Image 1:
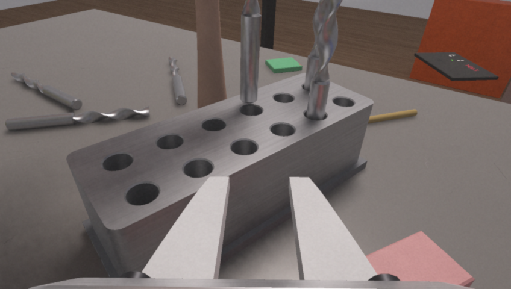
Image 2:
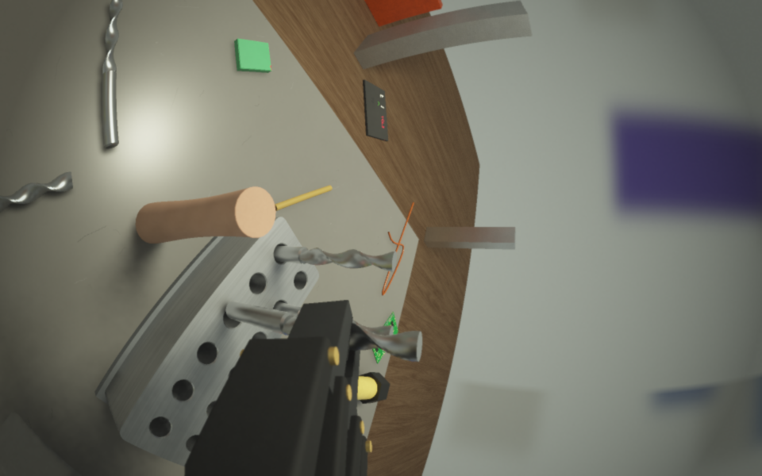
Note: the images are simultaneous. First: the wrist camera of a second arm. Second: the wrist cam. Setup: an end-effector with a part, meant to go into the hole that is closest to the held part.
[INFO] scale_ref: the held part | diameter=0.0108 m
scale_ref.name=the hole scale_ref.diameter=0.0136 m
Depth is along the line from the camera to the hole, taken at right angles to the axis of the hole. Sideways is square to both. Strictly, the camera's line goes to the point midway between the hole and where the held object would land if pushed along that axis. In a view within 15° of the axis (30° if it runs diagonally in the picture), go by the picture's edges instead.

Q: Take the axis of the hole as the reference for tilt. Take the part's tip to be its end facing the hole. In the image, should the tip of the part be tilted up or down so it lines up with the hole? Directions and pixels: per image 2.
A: up
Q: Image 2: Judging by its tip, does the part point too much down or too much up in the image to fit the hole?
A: down
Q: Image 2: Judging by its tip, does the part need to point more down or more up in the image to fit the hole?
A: up
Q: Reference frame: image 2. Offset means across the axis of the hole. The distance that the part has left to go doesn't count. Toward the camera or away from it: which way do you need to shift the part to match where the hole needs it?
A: Away
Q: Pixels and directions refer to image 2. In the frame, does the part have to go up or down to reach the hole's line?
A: It has to go down in the frame.
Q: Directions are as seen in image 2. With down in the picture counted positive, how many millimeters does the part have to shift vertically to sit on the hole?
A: 4.2 mm
